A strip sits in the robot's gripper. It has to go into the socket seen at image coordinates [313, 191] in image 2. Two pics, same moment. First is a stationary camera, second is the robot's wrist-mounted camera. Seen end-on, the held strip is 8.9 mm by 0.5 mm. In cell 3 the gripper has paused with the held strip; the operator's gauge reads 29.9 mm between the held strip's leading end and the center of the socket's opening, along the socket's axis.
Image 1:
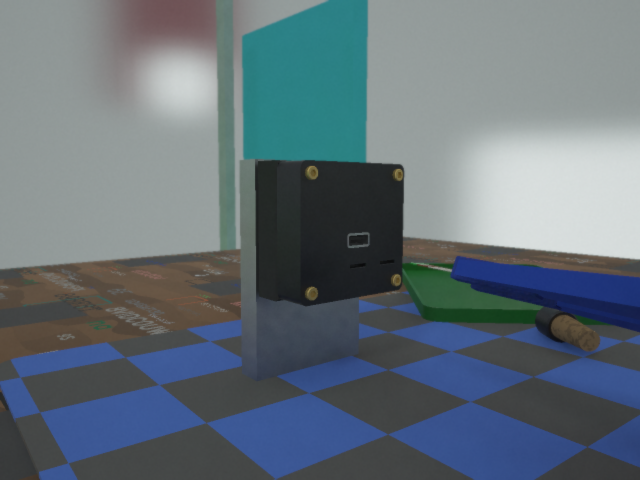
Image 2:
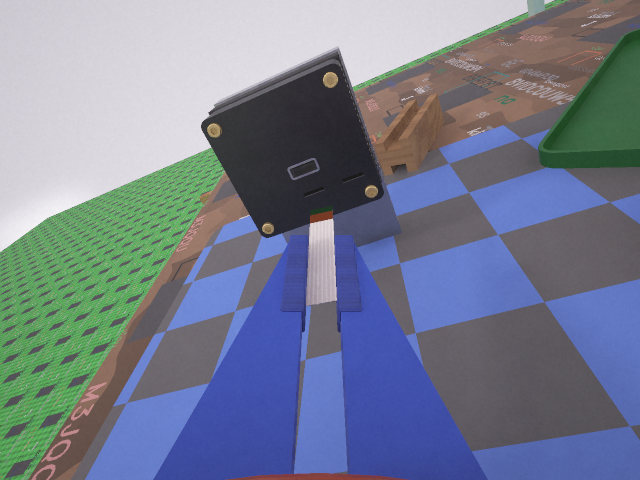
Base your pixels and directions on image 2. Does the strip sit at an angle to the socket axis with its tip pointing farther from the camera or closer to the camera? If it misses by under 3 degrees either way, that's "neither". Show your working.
Tip at (321, 208)
50 mm back along its center line: (321, 293)
If it were straight, that would be at (317, 287)
The difference has a component of 5.8 px farther from the camera
At about 2.76 px/mm, that's 5.8 / 2.76 = 2.1 mm
Its rear end leans asin(2.1 / 50) = 2° that way, so its tip points closer to the camera
So: neither
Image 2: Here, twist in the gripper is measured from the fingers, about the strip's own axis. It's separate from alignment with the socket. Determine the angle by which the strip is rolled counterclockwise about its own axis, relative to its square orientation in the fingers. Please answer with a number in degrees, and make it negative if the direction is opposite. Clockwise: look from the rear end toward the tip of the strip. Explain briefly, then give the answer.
Across its tip, its midline runs from (310, 210) to (332, 206)
Square in the fingers, that would run from (310, 208) to (332, 208)
So it's rolled about 14° counterclockwise
So: +14
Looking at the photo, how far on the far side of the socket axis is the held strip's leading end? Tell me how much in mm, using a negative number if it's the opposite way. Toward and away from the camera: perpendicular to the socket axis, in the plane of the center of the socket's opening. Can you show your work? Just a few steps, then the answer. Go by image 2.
Image 2: tip at (321, 208), socket at (313, 191)
Image 1: tip at (416, 263), socket at (358, 265)
Let g be the gap along the axis, d the offset away from image 2's camera, and s the offset to the right in image 2
s ≈ 3.8 mm
In image 2 it looks 6.2 mm out along the axis: 0.41 g + 0.91 d - 0.02 s = 6.2
In image 1 it looks 24.6 mm out along the axis: 0.7 g - 0.17 d + 0.7 s = 24.6
Solving: g = 29.8 mm, d = -6.5 mm
So: -6.5
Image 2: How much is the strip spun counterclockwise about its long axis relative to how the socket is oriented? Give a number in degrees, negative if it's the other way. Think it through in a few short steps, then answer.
Across its tip, its midline runs from (310, 210) to (332, 206)
Matched to the socket, that would run from (311, 212) to (332, 204)
So it's rolled about 8° clockwise
So: -8
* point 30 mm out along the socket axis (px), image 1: (406, 274)
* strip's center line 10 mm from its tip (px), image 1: (434, 267)
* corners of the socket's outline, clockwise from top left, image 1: (350, 265), (366, 263), (366, 266), (350, 268)
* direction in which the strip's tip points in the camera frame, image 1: [-0.63, -0.13, 0.76]
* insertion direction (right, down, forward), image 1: [-0.63, -0.08, 0.77]
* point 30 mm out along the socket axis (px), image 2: (311, 222)
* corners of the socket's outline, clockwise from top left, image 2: (303, 194), (323, 186), (324, 189), (304, 196)
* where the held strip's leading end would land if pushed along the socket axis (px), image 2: (322, 179)
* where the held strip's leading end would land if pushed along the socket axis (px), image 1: (368, 256)
